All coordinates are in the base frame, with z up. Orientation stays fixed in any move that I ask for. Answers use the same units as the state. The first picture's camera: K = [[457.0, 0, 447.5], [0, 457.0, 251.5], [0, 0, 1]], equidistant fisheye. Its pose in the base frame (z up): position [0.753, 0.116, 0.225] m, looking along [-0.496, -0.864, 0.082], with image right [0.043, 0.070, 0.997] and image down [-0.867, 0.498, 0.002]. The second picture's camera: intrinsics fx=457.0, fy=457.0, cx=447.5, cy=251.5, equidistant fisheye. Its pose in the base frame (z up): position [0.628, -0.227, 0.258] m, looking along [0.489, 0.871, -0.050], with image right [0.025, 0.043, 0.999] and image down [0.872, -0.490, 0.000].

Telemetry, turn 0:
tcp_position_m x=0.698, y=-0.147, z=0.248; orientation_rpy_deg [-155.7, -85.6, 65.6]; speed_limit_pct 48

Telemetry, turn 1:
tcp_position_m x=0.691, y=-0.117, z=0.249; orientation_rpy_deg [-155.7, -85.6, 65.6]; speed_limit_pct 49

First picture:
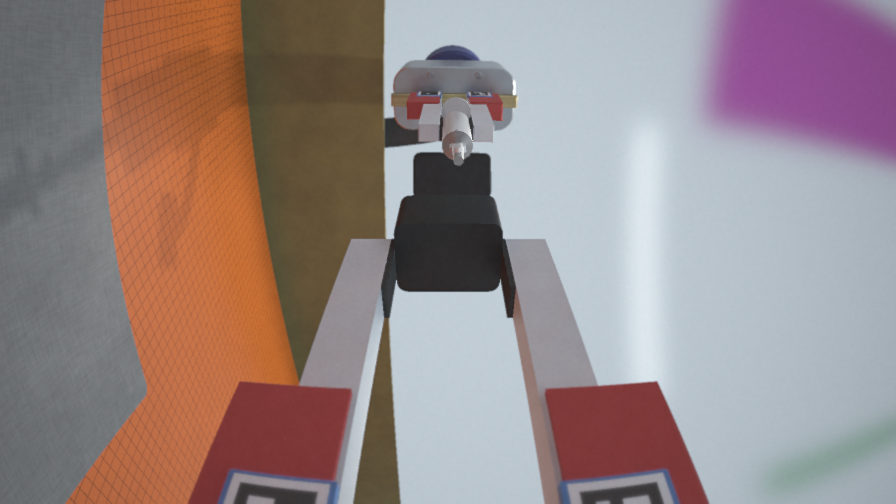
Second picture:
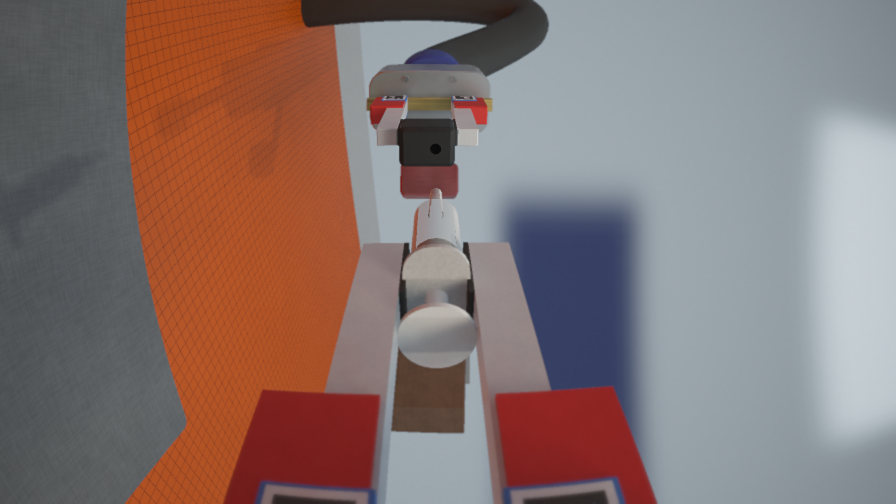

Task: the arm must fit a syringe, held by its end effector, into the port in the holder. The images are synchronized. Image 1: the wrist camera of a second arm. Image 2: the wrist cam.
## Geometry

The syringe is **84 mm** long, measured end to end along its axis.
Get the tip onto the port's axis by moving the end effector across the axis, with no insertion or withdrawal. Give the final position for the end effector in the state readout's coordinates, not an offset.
x=0.691, y=-0.117, z=0.249
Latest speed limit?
49%
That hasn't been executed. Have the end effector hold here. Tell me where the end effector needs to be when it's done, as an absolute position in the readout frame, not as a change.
x=0.691, y=-0.117, z=0.249
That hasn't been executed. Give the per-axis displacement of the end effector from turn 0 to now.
x=-0.007, y=0.030, z=0.001
